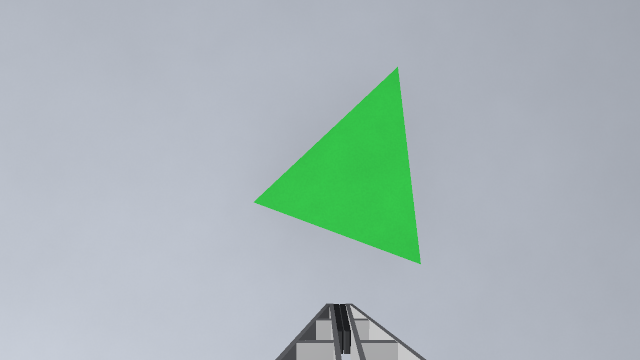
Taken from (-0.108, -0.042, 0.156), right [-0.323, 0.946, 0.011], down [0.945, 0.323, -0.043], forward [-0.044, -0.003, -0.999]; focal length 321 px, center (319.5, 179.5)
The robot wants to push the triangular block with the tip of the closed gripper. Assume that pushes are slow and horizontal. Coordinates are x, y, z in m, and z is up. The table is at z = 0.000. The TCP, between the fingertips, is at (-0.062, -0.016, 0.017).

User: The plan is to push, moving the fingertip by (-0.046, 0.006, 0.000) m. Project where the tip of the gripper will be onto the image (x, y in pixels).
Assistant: (386, 216)

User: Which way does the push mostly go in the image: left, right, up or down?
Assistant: up

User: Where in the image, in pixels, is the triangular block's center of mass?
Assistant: (354, 178)

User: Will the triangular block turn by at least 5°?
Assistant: Yes.
